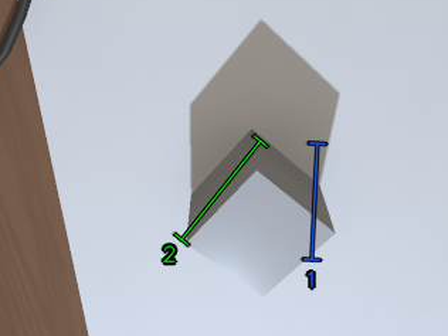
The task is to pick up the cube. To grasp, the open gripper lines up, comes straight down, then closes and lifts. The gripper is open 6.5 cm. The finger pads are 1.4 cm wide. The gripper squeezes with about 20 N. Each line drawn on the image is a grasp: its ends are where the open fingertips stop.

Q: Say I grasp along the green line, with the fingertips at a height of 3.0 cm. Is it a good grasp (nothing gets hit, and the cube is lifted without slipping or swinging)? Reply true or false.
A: true
